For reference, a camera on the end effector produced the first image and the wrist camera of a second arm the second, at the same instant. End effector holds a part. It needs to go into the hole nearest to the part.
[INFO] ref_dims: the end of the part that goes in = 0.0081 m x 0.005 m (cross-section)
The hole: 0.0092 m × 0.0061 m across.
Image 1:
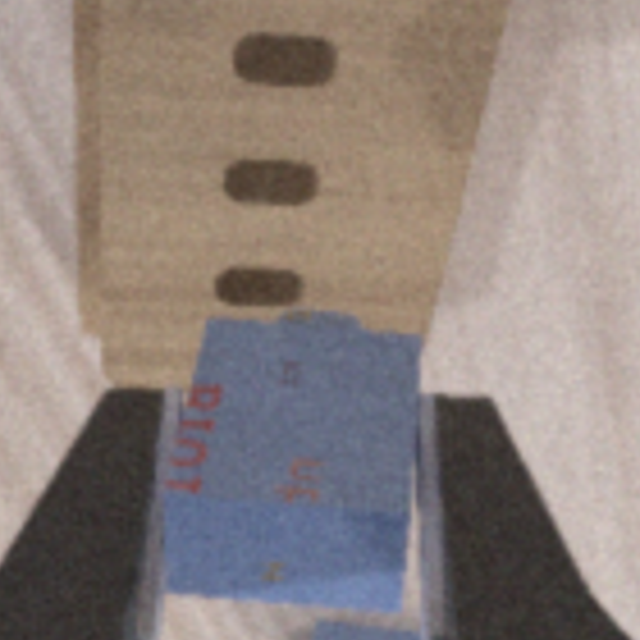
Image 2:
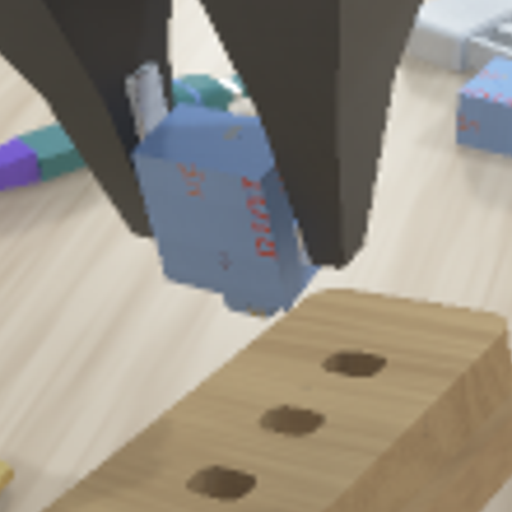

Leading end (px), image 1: [319, 330]
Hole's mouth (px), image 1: [271, 182]
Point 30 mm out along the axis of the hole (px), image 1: [273, 445]
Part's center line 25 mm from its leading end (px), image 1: [287, 540]
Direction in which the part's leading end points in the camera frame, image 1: [0.02, -0.56, 0.83]
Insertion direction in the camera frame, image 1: [-0.09, -0.72, 0.69]
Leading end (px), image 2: [255, 303]
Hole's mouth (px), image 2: [291, 420]
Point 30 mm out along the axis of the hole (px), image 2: [250, 217]
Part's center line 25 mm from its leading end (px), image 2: [219, 149]
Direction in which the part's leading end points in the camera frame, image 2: [0.17, 0.79, 0.59]
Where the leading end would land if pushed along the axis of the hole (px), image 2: [275, 404]
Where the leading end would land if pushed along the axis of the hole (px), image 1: [315, 203]

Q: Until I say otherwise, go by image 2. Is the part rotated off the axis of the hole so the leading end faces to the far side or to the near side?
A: Far side

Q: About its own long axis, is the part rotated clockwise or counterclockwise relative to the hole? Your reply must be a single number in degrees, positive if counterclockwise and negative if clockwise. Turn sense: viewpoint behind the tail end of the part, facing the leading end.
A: 4

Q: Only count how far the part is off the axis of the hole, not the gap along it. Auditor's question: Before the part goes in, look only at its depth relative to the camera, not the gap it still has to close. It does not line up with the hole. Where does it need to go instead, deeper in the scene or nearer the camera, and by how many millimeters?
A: Nearer the camera, 4.9 mm

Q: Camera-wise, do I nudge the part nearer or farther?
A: nearer
